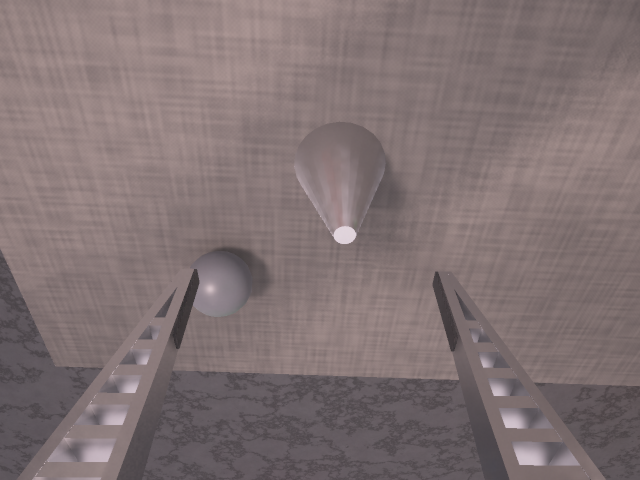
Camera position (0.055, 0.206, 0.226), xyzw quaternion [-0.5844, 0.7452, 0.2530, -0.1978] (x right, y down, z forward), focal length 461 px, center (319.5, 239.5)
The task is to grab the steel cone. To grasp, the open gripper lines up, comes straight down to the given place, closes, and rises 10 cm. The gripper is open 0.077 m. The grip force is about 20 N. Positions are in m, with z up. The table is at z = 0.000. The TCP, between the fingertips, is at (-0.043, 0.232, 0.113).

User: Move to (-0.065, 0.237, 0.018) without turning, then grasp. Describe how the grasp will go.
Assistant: It's held firmly, and lifts cleanly.

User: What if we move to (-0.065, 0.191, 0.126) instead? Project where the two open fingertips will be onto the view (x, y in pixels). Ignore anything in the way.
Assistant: (336, 328) and (576, 330)

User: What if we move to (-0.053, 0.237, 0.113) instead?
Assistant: (197, 299) and (422, 301)
